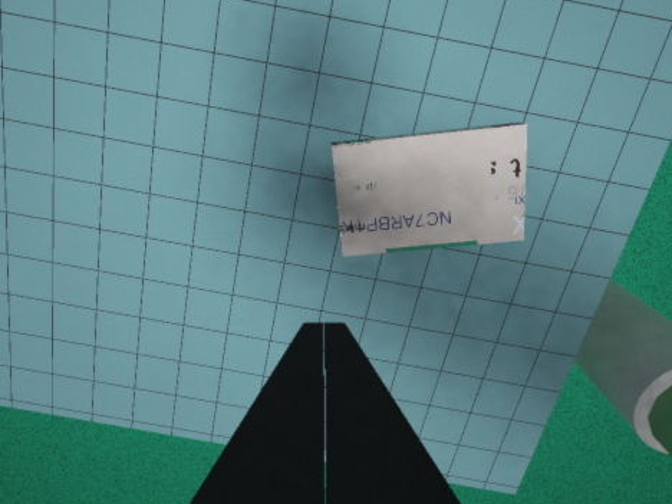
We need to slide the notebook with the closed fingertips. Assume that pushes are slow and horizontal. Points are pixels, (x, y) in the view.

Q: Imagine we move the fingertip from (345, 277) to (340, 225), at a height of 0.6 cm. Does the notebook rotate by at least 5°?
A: Yes
